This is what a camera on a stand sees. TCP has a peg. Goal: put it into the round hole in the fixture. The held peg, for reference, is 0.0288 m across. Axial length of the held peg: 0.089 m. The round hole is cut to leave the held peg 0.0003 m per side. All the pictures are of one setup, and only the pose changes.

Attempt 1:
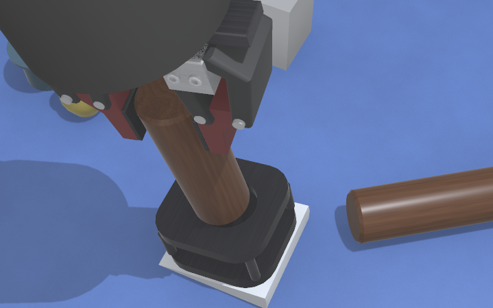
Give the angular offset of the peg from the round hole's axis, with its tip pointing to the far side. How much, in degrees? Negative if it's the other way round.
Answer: 7
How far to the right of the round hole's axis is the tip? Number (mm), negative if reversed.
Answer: -2.5
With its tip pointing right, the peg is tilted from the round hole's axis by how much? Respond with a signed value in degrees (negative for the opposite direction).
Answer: 3
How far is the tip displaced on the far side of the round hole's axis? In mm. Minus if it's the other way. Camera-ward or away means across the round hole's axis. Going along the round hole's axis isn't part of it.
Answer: 1.3

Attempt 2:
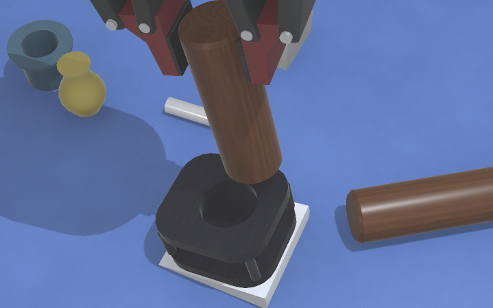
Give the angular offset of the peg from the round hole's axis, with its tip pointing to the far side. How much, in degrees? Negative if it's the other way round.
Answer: 0
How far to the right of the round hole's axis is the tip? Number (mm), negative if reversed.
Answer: 18.2
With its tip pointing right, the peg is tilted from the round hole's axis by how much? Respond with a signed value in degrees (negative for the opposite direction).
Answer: 0
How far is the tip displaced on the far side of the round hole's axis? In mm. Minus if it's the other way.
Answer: 9.8

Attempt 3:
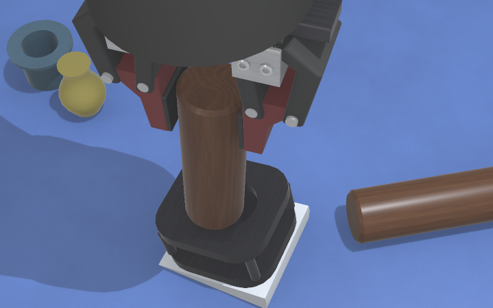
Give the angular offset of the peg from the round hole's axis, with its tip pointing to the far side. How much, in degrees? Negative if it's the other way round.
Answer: 8
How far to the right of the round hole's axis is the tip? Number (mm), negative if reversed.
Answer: -6.8
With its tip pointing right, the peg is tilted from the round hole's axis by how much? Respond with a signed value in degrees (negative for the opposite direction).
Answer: -11
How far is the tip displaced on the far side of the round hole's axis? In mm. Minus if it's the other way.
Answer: -1.2

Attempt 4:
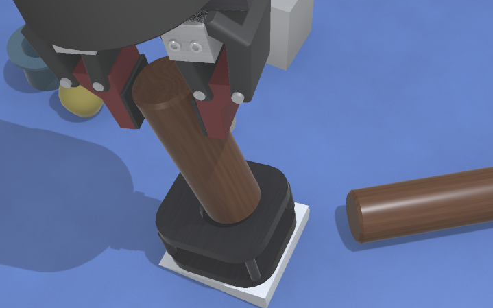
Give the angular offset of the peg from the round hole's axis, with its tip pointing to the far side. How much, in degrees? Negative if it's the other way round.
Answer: 0
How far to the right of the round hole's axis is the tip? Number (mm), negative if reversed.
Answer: 3.0
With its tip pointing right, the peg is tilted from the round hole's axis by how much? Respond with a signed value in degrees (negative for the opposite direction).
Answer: 7
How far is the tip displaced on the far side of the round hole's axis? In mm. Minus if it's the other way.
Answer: -1.0

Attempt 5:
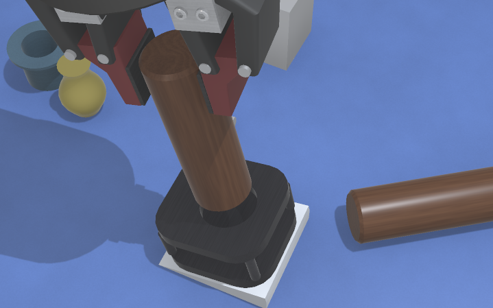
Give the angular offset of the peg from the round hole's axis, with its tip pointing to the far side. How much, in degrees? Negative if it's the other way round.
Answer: 0
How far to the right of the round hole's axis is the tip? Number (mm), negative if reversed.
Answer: 0.0
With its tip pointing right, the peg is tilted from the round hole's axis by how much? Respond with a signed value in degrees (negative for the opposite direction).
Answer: 0
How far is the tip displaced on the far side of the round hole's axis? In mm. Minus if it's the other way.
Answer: 0.0

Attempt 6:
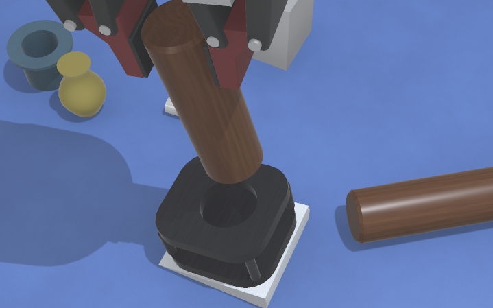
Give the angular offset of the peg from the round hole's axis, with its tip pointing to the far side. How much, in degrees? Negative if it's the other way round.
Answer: 3
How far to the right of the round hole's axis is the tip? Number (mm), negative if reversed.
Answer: 9.4
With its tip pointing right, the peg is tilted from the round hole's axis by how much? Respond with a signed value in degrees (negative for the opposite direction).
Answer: 3
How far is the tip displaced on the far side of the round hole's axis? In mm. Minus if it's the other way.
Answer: 3.2

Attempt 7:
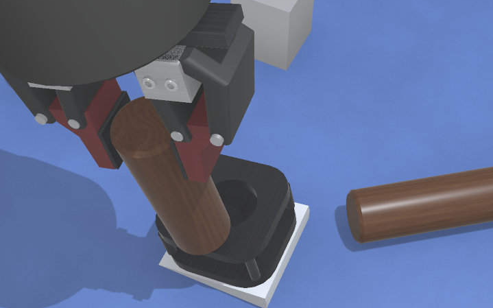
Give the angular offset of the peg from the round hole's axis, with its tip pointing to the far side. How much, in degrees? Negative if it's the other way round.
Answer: 7
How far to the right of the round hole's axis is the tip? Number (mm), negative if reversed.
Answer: -16.6
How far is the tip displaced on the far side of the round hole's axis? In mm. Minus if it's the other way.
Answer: -12.4

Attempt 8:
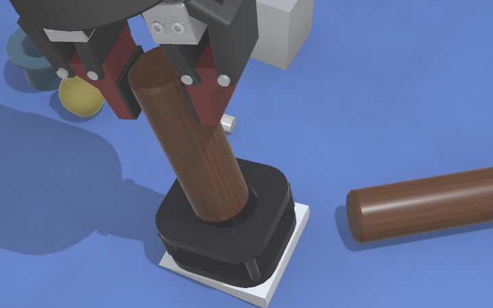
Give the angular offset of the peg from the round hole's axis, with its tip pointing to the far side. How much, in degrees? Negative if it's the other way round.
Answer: -3
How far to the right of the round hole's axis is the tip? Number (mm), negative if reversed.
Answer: -2.8
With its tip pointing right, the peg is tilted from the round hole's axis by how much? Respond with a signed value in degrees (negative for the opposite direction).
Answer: 3
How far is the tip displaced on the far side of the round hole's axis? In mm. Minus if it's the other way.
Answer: 1.5
